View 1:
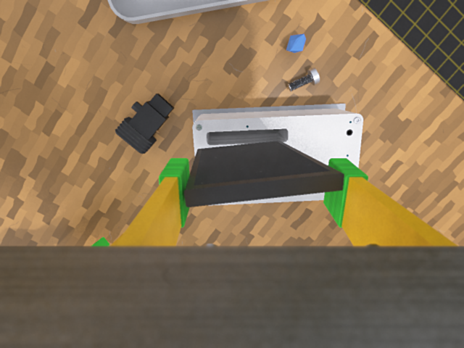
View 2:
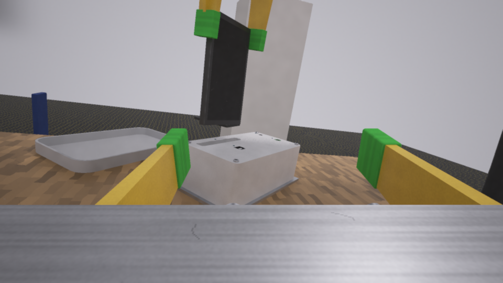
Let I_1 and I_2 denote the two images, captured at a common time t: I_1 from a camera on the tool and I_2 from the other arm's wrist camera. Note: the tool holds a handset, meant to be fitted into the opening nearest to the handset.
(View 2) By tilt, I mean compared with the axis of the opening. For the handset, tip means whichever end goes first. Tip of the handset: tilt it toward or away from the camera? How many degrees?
Away, 5°

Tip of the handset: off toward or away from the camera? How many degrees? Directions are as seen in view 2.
Toward, 5°

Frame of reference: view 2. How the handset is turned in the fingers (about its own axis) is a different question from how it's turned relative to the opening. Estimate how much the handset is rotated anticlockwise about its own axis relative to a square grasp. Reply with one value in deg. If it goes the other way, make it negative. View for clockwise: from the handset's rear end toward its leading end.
5

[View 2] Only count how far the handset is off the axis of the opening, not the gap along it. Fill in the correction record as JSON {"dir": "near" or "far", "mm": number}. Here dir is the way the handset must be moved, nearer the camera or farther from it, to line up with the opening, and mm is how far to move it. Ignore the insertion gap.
{"dir": "far", "mm": 9.4}

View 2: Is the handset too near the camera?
Yes

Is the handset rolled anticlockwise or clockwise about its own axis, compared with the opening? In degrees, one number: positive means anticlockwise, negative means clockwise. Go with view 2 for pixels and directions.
3
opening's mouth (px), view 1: [247, 137]
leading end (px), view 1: [239, 149]
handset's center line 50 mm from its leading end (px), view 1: [247, 161]
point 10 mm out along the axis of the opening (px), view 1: [248, 139]
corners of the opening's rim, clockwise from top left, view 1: [206, 132], [288, 128], [288, 141], [207, 145]
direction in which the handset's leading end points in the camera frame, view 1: [-0.07, -0.23, 0.97]
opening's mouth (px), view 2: [220, 141]
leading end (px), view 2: [221, 124]
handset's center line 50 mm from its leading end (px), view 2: [226, 78]
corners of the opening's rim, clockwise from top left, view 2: [195, 143], [235, 137], [242, 139], [202, 146]
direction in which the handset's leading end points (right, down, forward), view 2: [-0.12, 0.98, 0.16]
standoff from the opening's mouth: 0.0219 m
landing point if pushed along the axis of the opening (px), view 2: [219, 143]
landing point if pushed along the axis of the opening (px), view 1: [238, 143]

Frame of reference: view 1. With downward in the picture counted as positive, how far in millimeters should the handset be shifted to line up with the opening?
-5.4 mm

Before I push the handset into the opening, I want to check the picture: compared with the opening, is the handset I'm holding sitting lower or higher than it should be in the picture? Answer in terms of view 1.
lower
